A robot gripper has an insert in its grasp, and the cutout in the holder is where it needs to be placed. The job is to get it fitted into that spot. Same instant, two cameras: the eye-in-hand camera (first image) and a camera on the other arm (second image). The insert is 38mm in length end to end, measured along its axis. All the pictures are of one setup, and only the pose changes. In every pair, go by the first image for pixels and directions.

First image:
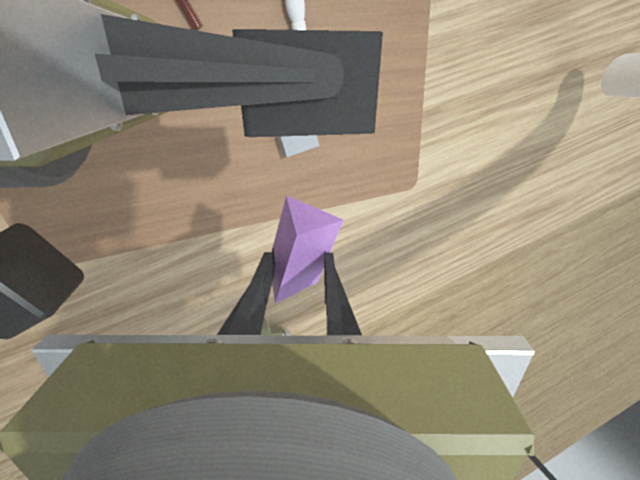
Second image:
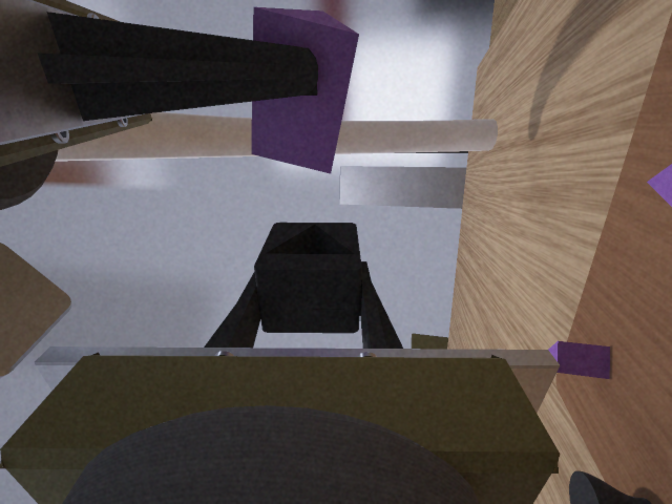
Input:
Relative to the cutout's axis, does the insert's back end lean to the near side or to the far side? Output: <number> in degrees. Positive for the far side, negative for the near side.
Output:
9.6

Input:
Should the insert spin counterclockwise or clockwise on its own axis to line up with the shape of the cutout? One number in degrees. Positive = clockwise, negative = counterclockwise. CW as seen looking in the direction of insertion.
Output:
-6.4

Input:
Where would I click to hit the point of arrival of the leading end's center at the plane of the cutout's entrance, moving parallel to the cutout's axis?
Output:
[307, 128]

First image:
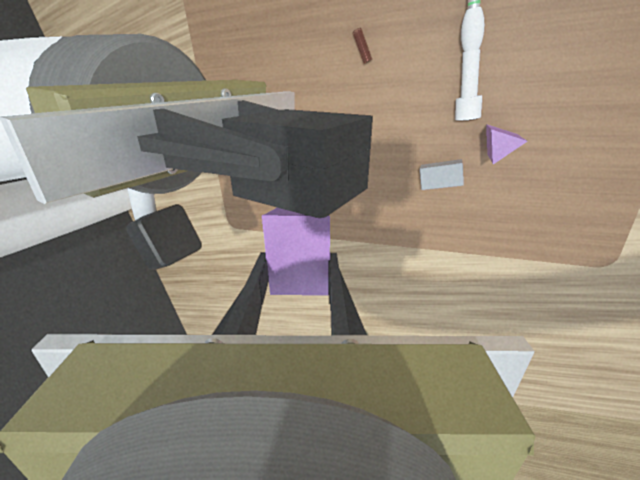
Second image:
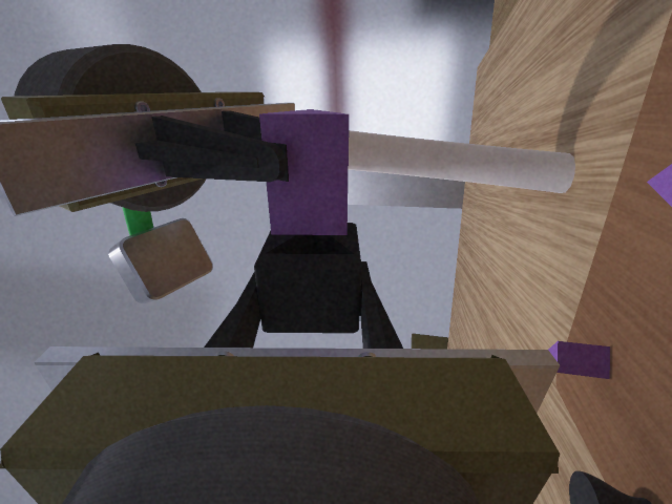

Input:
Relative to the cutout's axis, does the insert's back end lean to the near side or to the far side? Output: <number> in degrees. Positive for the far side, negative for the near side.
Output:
-0.1

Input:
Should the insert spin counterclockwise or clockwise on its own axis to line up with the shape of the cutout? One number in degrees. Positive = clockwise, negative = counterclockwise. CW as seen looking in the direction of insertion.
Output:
-0.6

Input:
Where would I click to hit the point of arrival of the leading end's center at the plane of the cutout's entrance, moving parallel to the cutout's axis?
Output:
[296, 189]

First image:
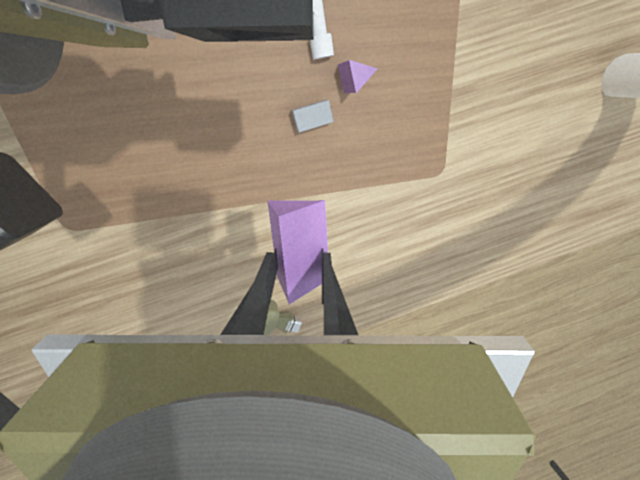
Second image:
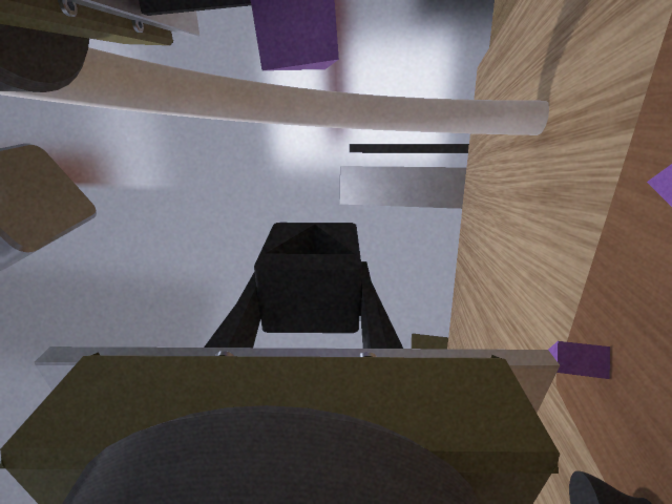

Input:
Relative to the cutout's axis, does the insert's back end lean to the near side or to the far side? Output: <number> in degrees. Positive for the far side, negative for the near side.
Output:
-5.7

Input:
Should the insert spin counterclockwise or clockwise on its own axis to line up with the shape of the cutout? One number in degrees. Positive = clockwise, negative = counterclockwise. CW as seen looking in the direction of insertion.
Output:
-18.8

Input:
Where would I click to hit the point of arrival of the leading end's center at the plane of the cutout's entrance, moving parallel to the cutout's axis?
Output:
[279, 34]

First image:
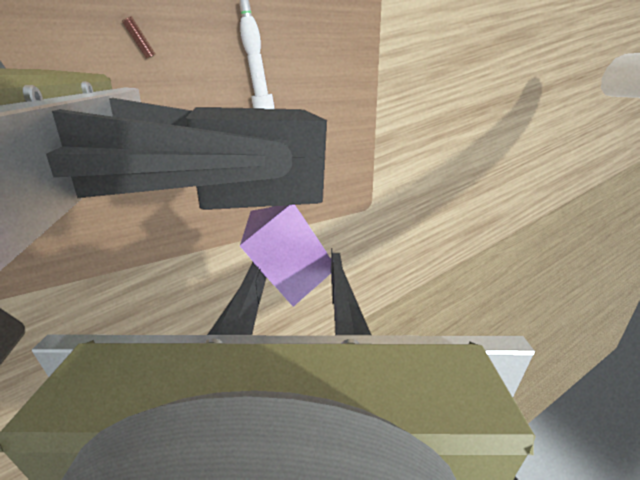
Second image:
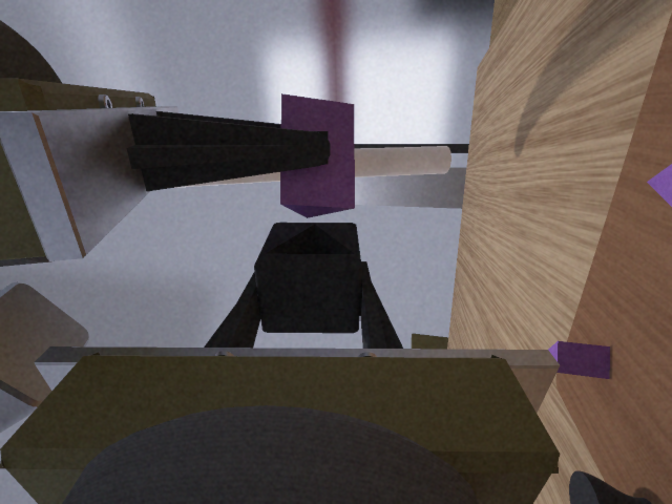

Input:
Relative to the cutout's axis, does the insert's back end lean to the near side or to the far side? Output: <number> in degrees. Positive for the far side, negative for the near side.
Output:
2.4

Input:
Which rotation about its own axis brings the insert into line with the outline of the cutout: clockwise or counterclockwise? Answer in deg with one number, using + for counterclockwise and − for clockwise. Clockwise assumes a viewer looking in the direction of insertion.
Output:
-15.5

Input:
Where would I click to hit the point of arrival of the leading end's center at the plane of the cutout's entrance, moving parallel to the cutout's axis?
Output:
[259, 188]

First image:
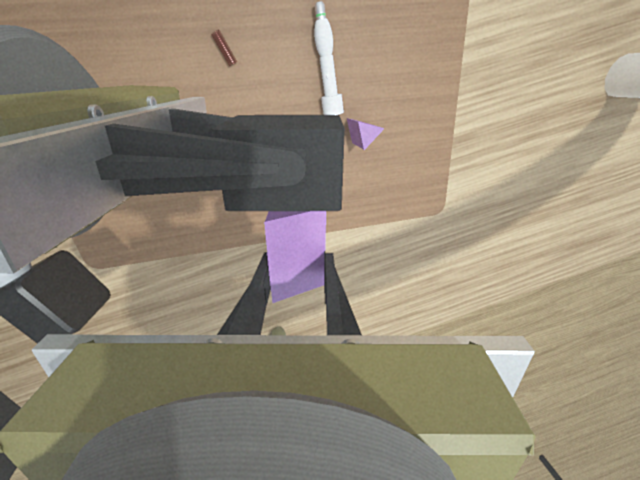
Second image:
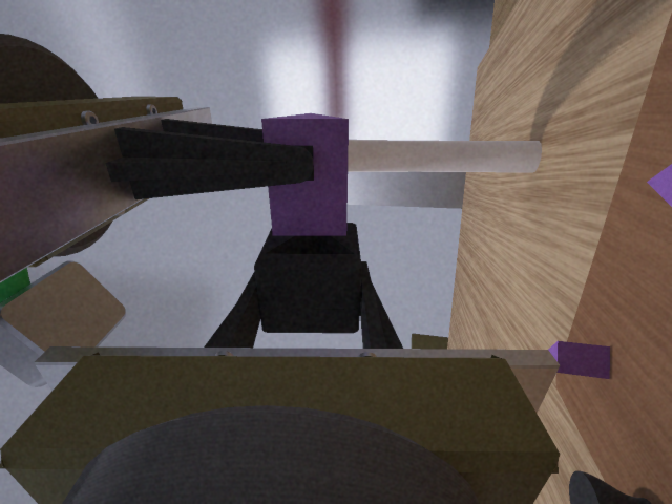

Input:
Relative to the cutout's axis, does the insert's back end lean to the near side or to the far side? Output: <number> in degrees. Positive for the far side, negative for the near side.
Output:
0.0

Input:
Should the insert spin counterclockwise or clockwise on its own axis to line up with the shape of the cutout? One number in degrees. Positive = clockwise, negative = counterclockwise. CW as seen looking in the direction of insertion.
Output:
0.0

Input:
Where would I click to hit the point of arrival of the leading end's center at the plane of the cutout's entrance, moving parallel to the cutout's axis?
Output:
[287, 193]
